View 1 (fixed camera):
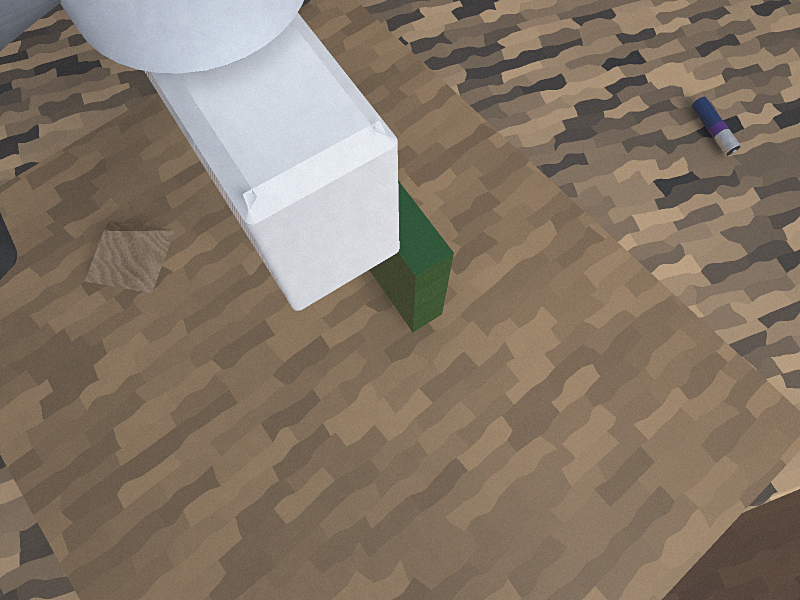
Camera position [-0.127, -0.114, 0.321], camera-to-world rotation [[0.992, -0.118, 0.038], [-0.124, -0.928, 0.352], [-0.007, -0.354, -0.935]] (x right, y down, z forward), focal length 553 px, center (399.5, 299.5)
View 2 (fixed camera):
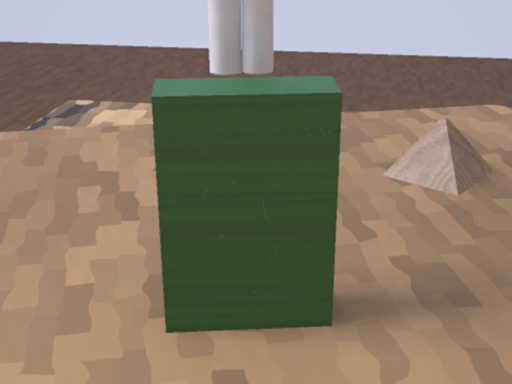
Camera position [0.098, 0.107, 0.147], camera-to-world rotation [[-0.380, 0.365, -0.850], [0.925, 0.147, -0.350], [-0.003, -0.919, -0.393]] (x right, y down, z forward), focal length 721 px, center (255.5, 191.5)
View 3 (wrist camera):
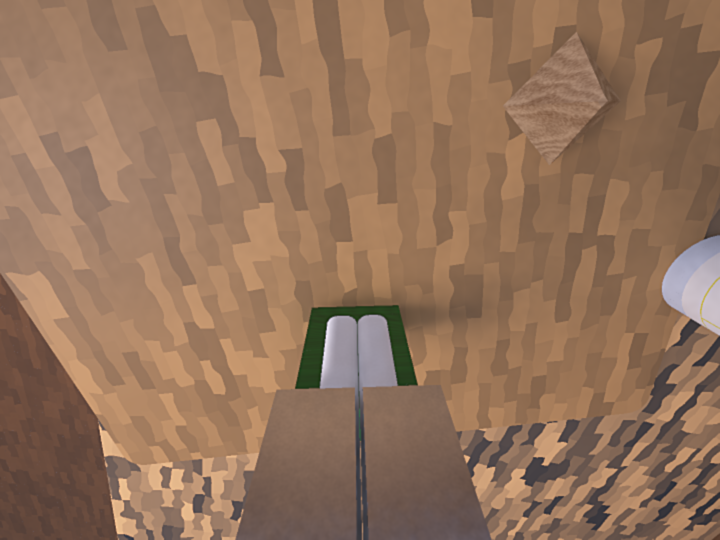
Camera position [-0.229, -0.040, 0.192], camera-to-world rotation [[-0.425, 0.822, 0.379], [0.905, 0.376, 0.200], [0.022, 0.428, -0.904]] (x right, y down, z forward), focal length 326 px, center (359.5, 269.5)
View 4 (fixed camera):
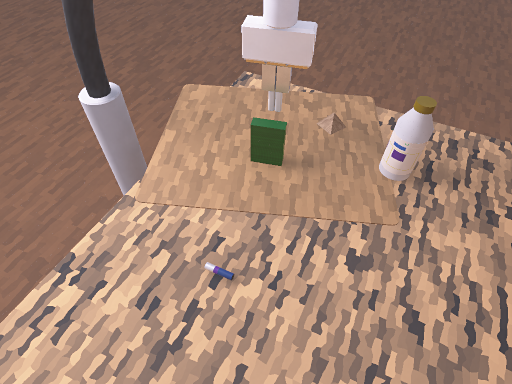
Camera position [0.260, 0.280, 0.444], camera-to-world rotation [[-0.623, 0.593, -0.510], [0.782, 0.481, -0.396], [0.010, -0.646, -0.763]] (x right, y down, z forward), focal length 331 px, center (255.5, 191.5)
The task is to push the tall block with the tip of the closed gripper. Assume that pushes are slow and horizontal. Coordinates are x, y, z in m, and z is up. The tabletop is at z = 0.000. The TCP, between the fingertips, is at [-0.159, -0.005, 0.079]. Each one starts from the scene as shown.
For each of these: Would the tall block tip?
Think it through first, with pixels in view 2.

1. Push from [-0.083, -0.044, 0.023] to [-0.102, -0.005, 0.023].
Center of mass: [246, 207]
Path: [59, 266] to [181, 262]
The push is 0.023 m up, and the edge of the base is 0.030 m past the center of mass.
Tipping takes table friction over about 1.3, and most tables have less.
Answer: No.

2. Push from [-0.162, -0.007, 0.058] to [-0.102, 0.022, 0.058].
Center of mass: [246, 207]
Path: [240, 119] to [249, 180]
The push is 0.058 m up, and the edge of the base is 0.011 m past the center of mass.
Tipping takes table friction over about 0.2, and most tables have more.
Answer: Yes.

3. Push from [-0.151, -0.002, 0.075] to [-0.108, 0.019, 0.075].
Center of mass: [246, 207]
Path: [240, 87] to [247, 126]
The push is 0.075 m up, and the edge of the base is 0.011 m past the center of mass.
Tipping takes table friction over about 0.1, and most tables have more.
Answer: Yes.
